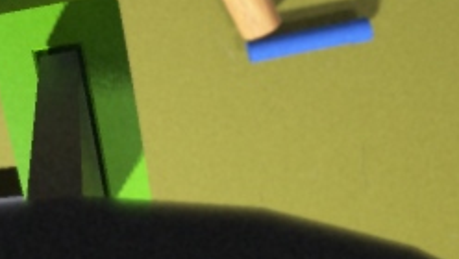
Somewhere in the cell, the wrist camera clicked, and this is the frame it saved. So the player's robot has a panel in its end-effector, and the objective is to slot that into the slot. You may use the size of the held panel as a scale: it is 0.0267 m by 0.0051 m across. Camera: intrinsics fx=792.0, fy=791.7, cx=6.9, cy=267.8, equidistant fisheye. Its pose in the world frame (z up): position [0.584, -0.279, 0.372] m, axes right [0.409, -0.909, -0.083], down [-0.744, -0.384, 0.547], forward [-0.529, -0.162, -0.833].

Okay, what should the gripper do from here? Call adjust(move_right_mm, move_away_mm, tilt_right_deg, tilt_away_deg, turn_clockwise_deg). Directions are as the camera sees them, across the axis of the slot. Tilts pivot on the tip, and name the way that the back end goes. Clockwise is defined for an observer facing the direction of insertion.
adjust(0.0, 0.3, 0, 0, 0)
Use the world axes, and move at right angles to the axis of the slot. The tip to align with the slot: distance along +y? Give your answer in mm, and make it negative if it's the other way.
0
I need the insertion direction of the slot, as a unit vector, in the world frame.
[-0.01, 0.01, -1.00]
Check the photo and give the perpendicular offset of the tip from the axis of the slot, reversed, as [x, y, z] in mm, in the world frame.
[-0.2, -0.1, 0.0]
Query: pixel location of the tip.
(75, 140)
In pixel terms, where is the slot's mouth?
(75, 137)
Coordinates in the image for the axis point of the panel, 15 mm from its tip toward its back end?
(77, 187)
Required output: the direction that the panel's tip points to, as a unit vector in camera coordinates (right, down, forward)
[0.07, -0.54, 0.84]
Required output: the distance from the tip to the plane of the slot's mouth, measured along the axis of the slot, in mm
1 mm
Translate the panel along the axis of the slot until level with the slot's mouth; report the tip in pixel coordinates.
(75, 136)
